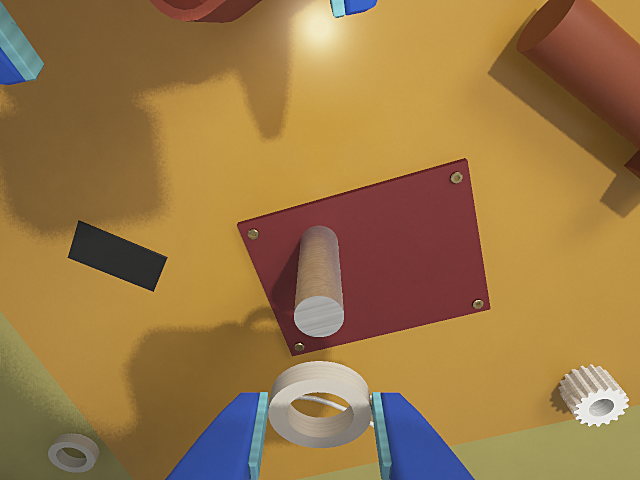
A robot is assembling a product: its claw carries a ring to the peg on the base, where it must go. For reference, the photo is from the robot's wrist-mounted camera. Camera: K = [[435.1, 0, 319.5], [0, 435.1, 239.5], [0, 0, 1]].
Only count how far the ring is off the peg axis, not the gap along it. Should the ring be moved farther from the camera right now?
No
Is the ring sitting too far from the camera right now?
Yes
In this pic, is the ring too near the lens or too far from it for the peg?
Too far
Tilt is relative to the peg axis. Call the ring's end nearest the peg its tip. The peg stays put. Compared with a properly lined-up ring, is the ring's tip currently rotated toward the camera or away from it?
The tip is rotated 4° toward the camera.
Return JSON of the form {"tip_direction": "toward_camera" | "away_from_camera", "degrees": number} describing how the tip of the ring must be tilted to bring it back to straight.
{"tip_direction": "away_from_camera", "degrees": 4}
